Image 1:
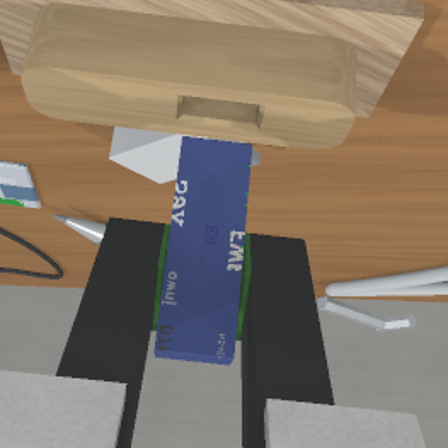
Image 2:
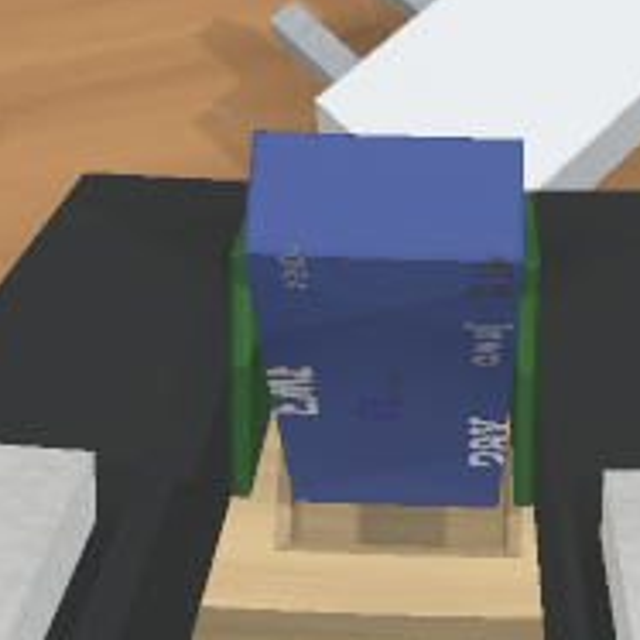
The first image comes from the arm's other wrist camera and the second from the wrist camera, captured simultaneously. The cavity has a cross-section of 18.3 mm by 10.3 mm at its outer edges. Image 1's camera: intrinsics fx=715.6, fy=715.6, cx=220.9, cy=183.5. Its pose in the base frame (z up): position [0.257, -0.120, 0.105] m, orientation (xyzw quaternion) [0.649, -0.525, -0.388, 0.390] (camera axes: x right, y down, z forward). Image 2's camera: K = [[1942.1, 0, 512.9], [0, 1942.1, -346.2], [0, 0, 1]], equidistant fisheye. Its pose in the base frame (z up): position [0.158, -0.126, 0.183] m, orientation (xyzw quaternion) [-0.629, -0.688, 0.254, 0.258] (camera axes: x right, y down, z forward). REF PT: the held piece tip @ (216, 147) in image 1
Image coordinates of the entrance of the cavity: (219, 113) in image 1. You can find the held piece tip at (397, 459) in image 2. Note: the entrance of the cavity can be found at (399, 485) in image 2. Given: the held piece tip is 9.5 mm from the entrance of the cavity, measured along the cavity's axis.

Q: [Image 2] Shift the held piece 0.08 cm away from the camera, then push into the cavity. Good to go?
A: Yes. It's already straight, so go ahead.
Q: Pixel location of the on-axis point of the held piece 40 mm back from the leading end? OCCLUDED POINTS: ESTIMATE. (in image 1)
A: (197, 316)
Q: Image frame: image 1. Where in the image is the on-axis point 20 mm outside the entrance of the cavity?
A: (211, 189)
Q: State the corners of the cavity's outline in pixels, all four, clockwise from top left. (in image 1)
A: (182, 97), (260, 107), (255, 127), (181, 118)
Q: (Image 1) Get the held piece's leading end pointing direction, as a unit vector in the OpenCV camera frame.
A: [0.09, -0.91, 0.39]
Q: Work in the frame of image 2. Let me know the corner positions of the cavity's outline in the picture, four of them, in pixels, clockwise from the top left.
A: (294, 425), (508, 432), (508, 544), (288, 537)
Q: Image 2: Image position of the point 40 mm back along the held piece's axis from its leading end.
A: (388, 256)
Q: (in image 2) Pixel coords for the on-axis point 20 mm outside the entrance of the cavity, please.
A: (395, 405)
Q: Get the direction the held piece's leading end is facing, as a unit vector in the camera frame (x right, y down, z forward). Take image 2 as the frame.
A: [-0.04, 0.67, 0.74]
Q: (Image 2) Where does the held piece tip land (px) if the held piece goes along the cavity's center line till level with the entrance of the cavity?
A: (399, 494)
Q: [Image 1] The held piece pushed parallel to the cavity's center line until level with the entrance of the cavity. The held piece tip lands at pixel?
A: (220, 111)
